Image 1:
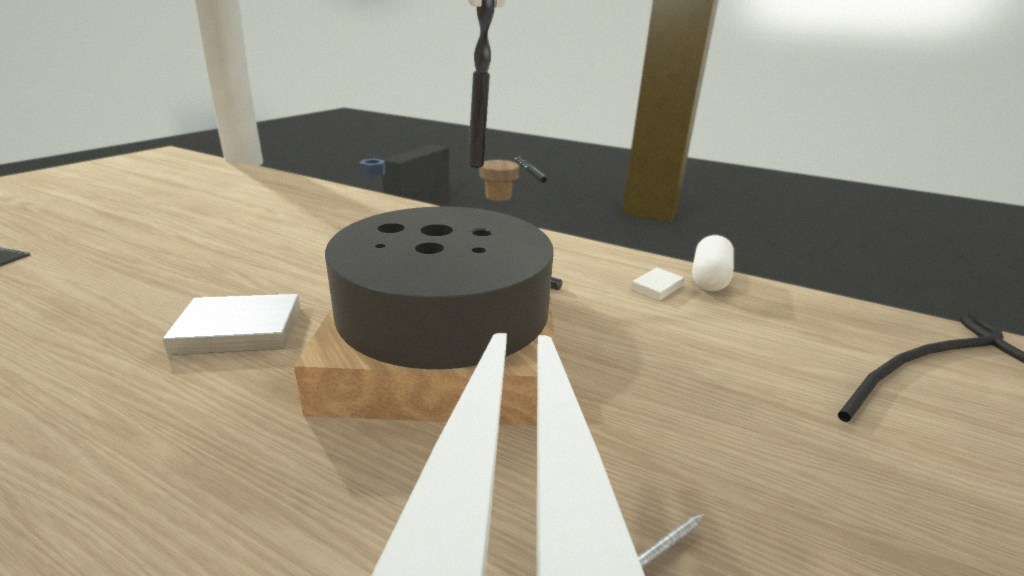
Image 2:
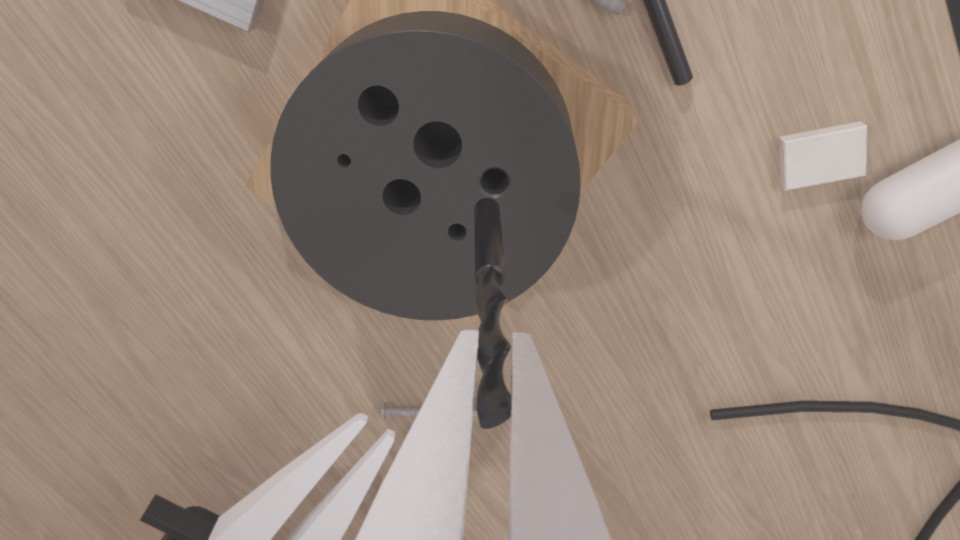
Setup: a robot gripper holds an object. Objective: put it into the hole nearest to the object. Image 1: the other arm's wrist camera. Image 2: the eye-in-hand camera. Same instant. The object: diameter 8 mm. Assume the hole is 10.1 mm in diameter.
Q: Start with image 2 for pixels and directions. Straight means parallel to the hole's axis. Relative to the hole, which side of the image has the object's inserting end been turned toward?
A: Left
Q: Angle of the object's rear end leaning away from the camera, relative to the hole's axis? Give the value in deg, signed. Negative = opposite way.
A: 0.4
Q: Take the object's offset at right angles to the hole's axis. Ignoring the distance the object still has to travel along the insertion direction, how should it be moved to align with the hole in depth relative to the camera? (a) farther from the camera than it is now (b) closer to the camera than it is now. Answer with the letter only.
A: a
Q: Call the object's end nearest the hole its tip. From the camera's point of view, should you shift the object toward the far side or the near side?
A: The far side
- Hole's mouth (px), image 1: (482, 232)
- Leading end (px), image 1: (475, 166)
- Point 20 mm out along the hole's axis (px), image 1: (482, 195)
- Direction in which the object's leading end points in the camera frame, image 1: [-0.09, 0.89, 0.44]
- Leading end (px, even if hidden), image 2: (486, 208)
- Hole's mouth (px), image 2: (494, 182)
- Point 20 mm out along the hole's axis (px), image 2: (492, 205)
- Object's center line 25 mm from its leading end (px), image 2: (488, 245)
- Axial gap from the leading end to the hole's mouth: 34.1 mm
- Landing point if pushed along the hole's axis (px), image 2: (490, 169)
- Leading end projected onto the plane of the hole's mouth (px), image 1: (475, 229)
